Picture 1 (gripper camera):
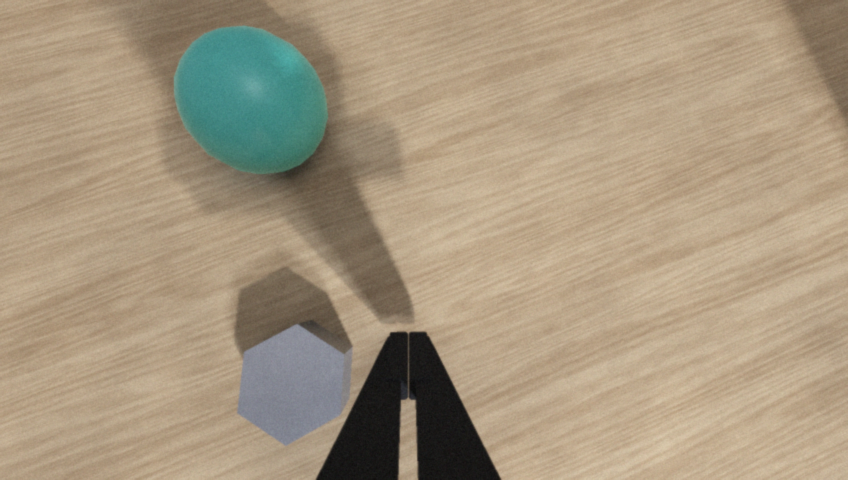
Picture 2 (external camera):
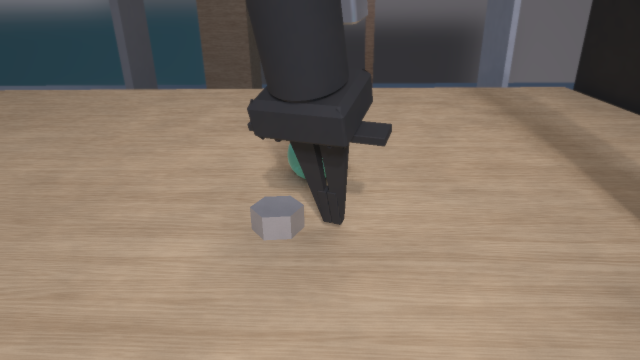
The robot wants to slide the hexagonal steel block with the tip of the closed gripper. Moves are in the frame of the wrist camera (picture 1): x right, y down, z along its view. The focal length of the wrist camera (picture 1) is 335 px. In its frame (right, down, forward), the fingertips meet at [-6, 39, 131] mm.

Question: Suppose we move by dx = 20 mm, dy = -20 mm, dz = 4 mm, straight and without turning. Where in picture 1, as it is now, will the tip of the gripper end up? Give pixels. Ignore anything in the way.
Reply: [457, 287]

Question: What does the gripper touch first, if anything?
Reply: Nothing

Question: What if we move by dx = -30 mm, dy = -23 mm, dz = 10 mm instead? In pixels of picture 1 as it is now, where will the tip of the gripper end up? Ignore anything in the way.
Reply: [337, 277]
